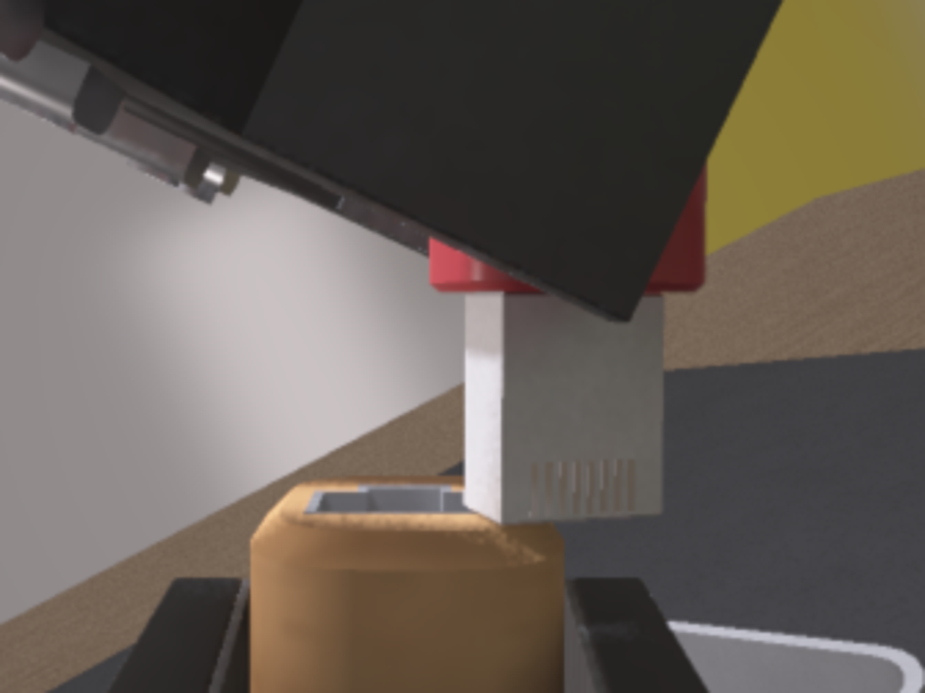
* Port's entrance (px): [404, 502]
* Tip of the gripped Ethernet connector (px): [560, 512]
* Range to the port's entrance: 7.8 cm
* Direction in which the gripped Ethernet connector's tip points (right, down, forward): [0.00, 1.00, 0.04]
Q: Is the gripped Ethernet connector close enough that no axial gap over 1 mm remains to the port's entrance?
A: Yes
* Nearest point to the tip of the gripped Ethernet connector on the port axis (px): [404, 499]
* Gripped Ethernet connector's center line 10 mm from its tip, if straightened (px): [561, 366]
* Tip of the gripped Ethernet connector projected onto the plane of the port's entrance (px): [560, 514]
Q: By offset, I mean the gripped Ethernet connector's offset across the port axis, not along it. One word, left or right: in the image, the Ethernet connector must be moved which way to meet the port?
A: left
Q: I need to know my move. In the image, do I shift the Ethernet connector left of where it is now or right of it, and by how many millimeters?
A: Left of it, 11.0 mm
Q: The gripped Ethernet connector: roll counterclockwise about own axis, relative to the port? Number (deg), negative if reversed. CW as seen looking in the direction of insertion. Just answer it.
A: +17
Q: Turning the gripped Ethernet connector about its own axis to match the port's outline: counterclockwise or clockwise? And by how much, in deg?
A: Clockwise, 17°
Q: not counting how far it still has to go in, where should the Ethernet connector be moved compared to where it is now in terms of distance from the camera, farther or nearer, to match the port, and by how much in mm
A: farther, 3.8 mm
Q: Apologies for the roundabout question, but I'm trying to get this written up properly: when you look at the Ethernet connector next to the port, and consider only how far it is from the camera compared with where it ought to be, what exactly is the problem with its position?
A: It's too close to the camera
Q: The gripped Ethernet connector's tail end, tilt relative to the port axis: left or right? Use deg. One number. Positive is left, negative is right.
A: 0
